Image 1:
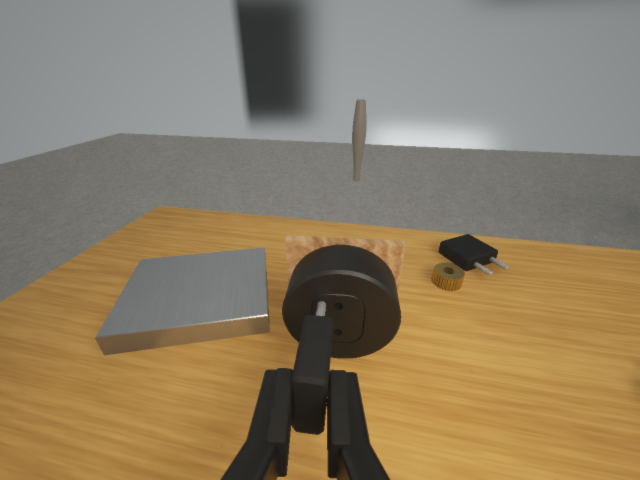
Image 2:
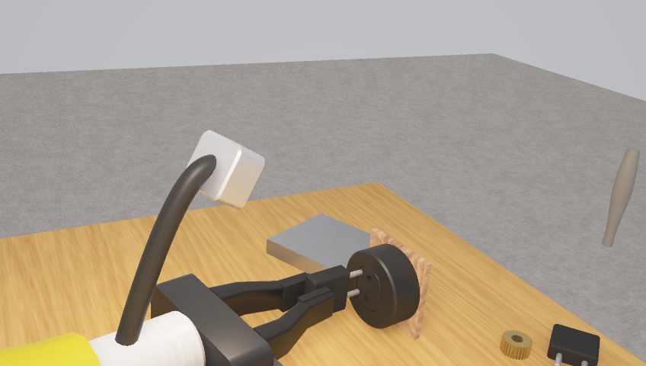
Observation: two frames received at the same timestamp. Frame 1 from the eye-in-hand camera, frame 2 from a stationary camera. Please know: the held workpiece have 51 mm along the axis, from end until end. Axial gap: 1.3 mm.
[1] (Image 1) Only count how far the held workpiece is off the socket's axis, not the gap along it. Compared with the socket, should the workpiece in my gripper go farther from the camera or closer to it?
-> It should go farther from the camera.
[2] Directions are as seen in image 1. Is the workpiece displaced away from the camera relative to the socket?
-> No
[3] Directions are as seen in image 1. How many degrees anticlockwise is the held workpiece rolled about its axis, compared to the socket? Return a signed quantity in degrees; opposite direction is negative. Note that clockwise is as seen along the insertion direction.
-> -2.5
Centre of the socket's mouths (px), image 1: (337, 319)
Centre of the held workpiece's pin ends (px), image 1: (321, 317)
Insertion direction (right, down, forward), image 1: [0.10, -0.50, 0.86]
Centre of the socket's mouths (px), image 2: (367, 288)
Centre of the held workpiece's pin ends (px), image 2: (359, 281)
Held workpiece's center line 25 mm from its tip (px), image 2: (335, 289)
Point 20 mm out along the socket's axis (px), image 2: (348, 295)
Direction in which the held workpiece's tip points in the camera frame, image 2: [0.82, -0.17, 0.56]
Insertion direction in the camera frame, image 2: [0.82, -0.17, 0.56]
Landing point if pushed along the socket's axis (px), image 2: (361, 281)
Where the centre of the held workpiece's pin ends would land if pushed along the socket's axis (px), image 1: (321, 315)
